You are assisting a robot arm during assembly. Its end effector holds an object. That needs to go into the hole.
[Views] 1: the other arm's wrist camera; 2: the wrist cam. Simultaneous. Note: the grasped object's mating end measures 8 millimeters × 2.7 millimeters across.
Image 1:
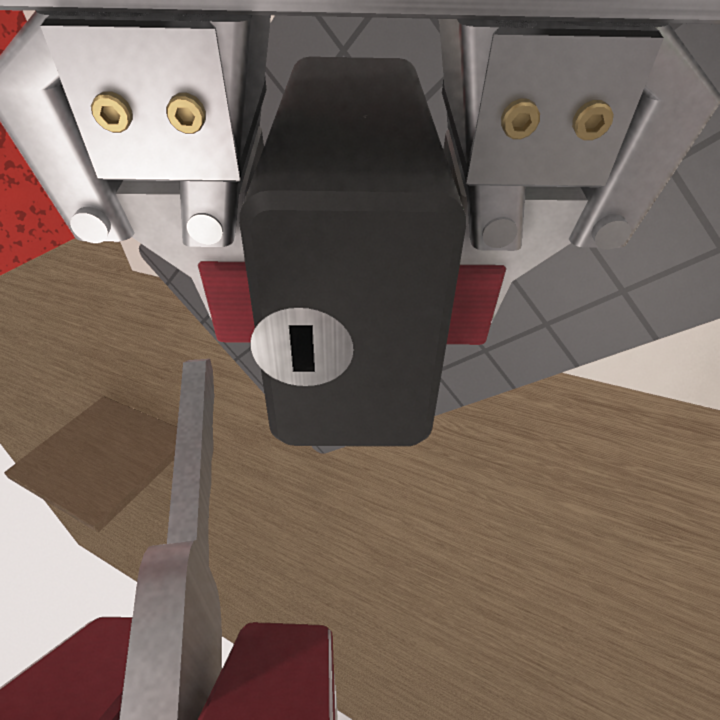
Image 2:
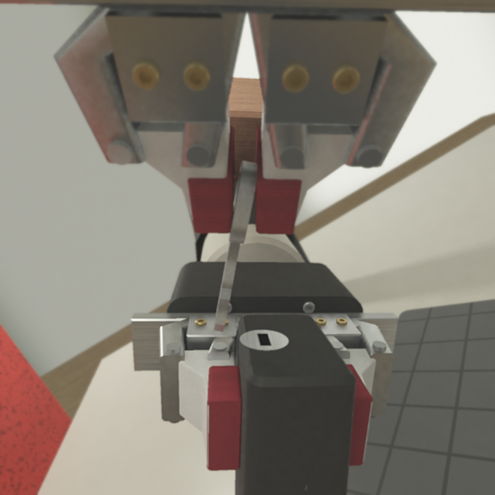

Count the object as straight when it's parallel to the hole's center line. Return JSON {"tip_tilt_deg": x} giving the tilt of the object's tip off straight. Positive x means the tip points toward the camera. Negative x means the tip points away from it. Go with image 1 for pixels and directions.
{"tip_tilt_deg": 3}
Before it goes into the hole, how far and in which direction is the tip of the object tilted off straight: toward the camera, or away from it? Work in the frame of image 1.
3° toward the camera
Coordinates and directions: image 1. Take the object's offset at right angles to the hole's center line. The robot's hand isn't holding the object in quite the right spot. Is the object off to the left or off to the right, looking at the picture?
It's off to the left.
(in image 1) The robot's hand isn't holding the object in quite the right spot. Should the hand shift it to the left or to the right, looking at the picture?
It should shift it to the right.
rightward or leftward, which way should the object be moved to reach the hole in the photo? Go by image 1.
rightward
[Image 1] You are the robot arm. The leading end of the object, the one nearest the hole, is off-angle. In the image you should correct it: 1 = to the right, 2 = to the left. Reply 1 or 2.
1
